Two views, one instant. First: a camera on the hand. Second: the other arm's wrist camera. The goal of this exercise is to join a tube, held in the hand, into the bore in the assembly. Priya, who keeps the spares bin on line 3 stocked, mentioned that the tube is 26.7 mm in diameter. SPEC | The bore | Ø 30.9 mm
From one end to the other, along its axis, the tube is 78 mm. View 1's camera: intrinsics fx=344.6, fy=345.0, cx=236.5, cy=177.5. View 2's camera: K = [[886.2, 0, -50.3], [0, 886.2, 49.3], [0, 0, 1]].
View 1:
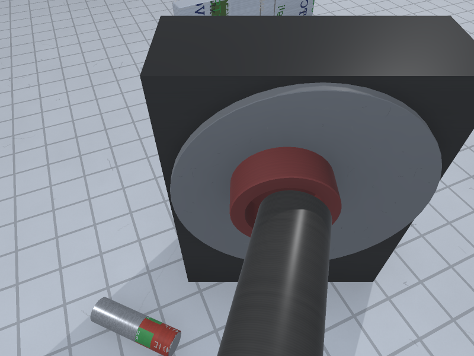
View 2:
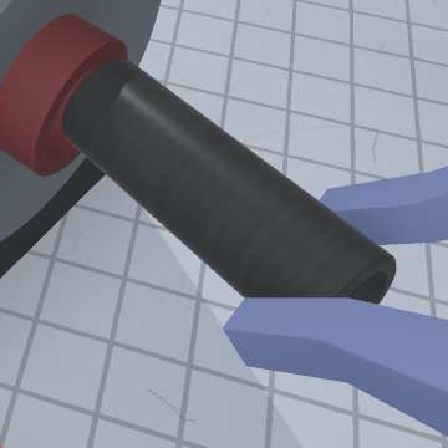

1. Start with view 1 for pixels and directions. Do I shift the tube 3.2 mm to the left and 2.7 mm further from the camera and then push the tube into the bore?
No. Tilt the tube's tail end 13° to the right and 8° further from the camera, pivoting on its tip. Then make that move, and slide it straight in.

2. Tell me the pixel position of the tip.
(294, 217)

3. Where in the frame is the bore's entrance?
(285, 214)

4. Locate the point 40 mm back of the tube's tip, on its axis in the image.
(276, 320)

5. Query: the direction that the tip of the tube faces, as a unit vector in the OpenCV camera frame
[0.25, -0.65, 0.72]

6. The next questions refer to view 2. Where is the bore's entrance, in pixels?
(82, 109)

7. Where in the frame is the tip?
(101, 102)

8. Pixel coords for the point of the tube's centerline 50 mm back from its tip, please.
(247, 222)

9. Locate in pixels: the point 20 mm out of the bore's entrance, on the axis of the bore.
(146, 148)

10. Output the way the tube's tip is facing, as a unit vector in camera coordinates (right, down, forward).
[-0.55, -0.50, 0.67]

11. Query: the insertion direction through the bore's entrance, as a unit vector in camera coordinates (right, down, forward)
[-0.74, -0.47, 0.49]

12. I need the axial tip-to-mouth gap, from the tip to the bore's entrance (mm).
3.7 mm

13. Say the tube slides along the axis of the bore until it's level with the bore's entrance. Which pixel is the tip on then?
(89, 95)

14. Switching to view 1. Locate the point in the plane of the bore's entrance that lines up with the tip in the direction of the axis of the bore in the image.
(293, 209)
